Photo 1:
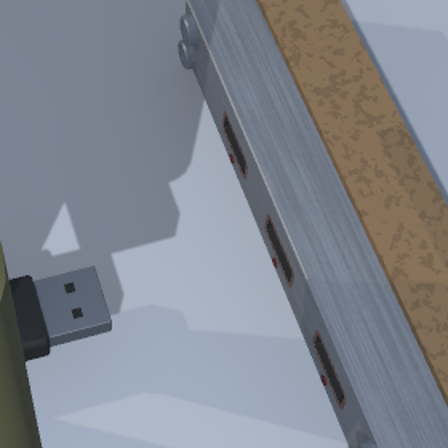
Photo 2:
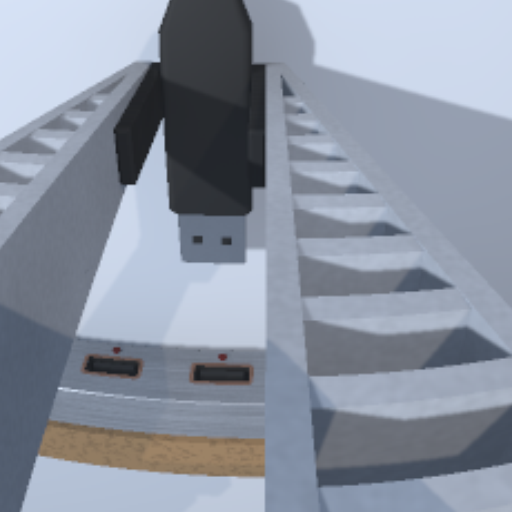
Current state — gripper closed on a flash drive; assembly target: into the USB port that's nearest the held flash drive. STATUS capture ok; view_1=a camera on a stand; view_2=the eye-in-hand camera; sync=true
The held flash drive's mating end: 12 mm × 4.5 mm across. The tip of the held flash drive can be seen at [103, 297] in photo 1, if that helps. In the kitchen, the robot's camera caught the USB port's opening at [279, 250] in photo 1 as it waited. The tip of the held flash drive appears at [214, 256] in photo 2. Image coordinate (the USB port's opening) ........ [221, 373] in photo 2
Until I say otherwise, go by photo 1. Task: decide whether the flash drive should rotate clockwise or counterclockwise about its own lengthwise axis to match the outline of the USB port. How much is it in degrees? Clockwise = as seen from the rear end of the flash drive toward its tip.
0°
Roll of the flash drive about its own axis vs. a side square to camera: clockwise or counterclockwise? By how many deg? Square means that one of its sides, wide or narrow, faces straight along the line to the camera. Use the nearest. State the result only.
24° counterclockwise
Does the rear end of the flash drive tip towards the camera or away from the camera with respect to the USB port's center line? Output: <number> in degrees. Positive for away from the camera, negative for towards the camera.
0
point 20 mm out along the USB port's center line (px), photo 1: [179, 277]
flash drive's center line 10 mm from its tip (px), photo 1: [51, 311]
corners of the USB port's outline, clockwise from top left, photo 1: [269, 217], [292, 272], [289, 284], [266, 229]
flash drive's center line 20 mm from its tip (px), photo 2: [210, 167]
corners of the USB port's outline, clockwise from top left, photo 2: [194, 365], [249, 366], [248, 382], [192, 380]
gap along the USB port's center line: 0.035 m
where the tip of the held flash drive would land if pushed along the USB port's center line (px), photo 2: [221, 373]
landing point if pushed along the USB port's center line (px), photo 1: [279, 250]
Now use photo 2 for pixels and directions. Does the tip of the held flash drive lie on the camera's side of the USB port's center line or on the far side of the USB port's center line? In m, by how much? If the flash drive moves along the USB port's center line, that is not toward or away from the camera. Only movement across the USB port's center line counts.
0.000 m
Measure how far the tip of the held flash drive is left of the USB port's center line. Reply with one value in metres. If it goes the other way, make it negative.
0.000
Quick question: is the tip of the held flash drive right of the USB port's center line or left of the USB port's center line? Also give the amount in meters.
0.000 m
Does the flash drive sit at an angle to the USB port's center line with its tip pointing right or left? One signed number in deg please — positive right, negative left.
0
